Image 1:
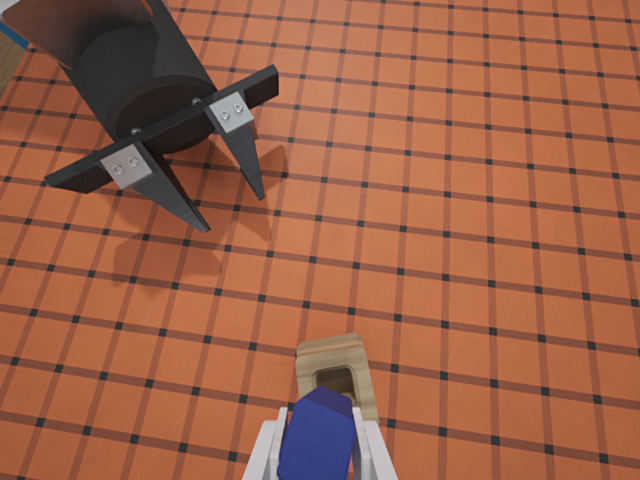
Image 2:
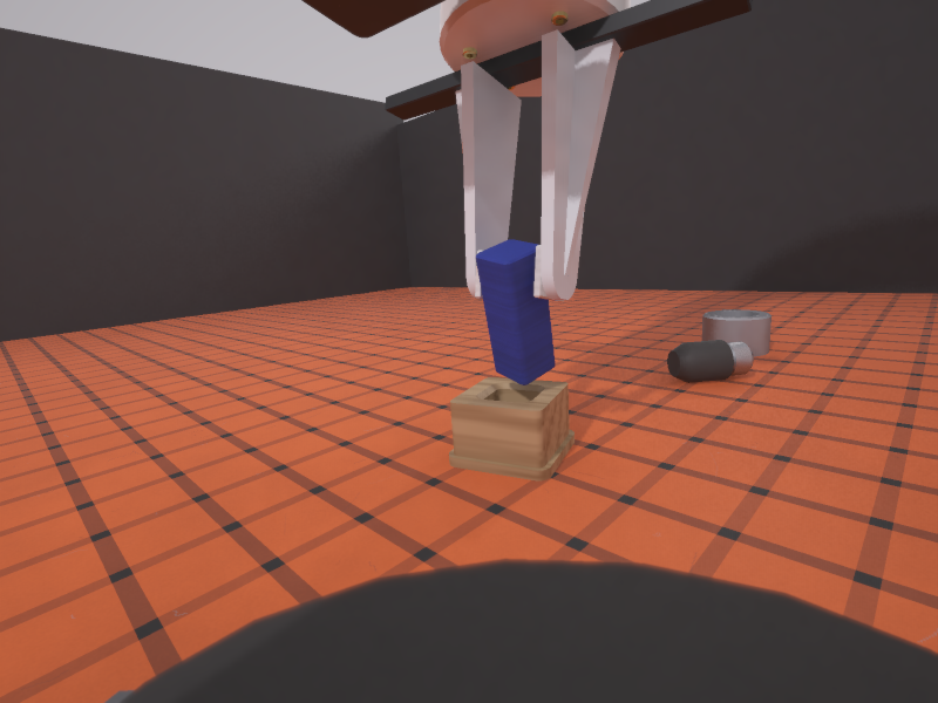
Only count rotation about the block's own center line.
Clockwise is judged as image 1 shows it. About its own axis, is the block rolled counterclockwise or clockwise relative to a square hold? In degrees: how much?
19° clockwise
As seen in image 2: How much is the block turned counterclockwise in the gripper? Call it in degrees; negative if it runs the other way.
-19
